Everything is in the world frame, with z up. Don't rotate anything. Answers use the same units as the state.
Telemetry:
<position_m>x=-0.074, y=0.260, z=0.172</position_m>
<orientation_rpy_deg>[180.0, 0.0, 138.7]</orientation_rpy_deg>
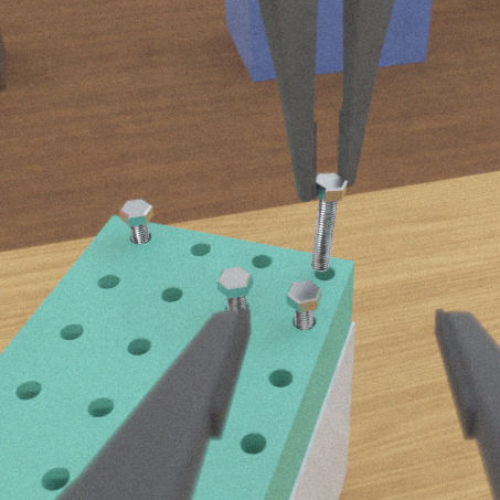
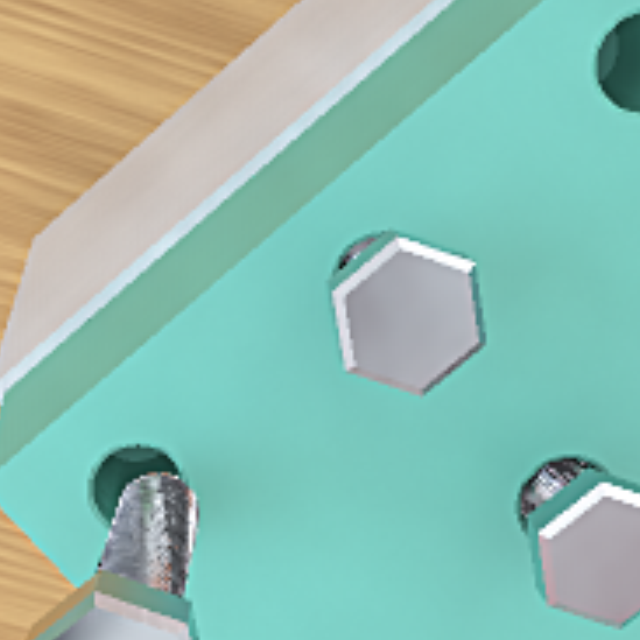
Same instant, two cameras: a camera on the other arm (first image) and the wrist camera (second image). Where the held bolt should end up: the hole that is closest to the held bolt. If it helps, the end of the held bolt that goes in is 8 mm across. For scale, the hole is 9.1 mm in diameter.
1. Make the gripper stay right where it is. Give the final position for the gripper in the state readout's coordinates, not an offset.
x=-0.074, y=0.260, z=0.172
